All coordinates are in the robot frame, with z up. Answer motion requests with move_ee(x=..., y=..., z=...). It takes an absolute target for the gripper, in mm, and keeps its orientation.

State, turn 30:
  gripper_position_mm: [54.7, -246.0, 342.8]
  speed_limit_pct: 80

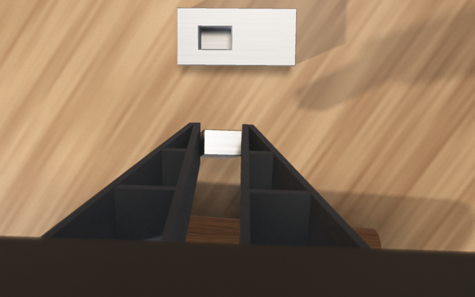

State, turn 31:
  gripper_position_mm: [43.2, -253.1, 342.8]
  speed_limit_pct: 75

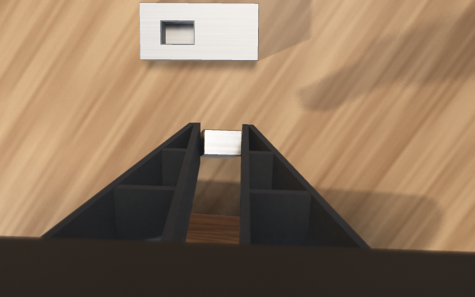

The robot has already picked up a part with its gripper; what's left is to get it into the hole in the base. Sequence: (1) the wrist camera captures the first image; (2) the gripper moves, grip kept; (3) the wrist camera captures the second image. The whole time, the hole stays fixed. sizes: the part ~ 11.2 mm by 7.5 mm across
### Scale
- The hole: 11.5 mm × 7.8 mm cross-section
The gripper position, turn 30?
[54.7, -246.0, 342.8]
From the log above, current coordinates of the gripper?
[43.2, -253.1, 342.8]
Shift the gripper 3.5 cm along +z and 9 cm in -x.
move_ee(x=-46.8, y=-253.1, z=377.8)
